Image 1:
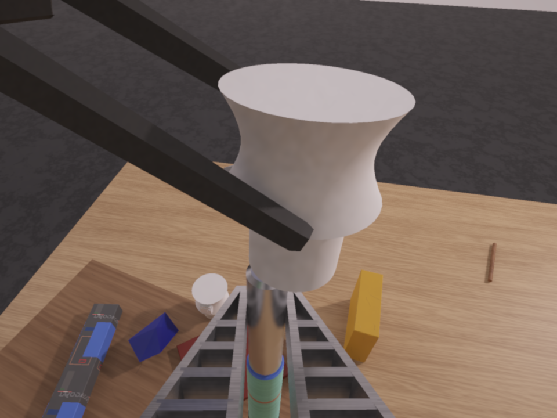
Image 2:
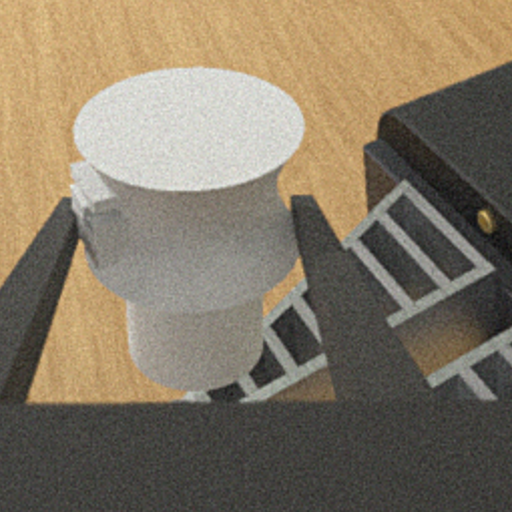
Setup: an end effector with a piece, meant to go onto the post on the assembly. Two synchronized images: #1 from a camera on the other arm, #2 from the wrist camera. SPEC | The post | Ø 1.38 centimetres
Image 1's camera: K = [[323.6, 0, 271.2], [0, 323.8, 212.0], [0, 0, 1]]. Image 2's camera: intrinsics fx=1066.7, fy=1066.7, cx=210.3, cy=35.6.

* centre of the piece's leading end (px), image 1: [292, 258]
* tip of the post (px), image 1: [267, 269]
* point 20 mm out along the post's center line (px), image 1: [269, 219]
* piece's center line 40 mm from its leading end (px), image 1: [310, 119]
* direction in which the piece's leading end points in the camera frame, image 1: [-0.06, 0.80, 0.60]
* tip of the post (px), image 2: [179, 422]
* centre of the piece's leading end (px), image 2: [196, 341]
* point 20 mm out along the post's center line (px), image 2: [178, 340]
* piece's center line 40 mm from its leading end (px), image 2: [190, 157]
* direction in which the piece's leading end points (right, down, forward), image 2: [0.02, 0.89, 0.46]
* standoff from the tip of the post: 11.1 mm
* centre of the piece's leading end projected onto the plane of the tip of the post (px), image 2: [196, 385]
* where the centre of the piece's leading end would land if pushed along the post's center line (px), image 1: [289, 284]

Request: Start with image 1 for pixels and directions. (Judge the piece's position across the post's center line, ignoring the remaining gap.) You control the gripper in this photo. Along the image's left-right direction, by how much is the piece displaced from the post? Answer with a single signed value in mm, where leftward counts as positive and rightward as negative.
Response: -7.1 mm

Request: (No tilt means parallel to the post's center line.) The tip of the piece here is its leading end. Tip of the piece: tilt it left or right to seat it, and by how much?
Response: Right by 2°

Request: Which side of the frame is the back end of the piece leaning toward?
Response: Right

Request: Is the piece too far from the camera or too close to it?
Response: Too close to the camera, by 5.6 mm.

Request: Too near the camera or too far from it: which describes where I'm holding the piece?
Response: Too near the camera.

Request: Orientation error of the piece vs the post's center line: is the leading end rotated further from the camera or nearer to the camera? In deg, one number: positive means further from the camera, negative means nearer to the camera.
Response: 0

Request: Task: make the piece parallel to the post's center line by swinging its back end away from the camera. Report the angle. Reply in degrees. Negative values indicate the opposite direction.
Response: 0

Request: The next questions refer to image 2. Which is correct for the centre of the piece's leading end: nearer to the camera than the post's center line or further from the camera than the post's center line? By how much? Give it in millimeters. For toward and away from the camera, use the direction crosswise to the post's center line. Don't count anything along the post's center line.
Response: further, 8.5 mm
